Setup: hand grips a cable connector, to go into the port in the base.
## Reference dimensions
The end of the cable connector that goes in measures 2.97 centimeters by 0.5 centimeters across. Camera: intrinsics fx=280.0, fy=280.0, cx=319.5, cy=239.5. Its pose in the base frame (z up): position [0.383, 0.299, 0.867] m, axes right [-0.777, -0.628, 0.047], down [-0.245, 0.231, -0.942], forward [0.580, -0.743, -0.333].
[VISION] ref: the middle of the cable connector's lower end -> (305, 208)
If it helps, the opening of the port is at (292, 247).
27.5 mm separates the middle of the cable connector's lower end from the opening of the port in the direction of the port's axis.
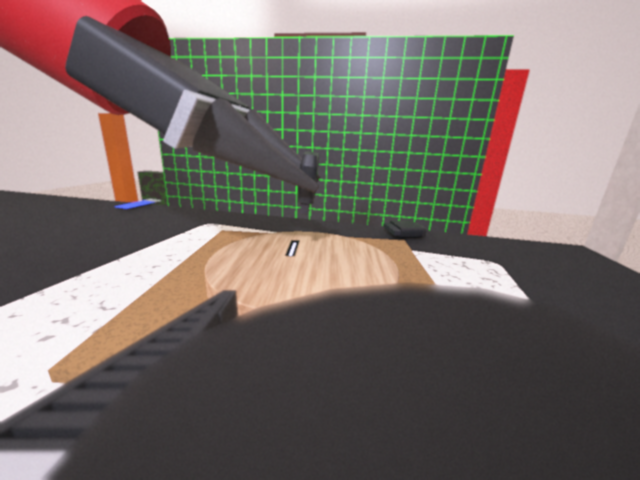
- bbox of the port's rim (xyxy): [285, 240, 299, 256]
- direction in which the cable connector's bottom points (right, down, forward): [-0.13, 0.93, 0.35]
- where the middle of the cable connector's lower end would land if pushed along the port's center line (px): (304, 247)
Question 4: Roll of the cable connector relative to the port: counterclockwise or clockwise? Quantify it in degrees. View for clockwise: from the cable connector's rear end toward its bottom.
counterclockwise, 1.4°
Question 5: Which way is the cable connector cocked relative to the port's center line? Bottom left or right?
left
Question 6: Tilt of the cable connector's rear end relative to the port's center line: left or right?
right
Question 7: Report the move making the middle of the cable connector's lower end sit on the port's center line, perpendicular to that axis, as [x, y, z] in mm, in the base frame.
[5.0, 5.8, 0.0]
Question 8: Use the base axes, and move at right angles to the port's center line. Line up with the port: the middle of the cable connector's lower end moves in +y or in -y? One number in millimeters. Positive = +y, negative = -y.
5.8
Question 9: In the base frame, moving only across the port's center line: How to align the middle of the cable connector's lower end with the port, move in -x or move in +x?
+x
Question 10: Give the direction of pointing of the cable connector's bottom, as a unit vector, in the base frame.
[0.08, 0.03, -1.00]
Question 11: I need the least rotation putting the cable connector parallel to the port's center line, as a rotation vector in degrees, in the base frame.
[-2, 4, 0]
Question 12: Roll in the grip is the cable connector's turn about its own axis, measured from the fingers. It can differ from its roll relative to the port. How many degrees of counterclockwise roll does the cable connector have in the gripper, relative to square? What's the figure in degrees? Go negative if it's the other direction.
0.0
